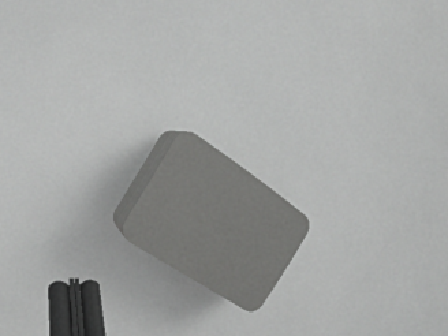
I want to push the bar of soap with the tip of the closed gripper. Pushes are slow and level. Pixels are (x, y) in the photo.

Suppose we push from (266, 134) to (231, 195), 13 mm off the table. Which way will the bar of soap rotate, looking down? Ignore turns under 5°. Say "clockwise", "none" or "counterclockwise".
none
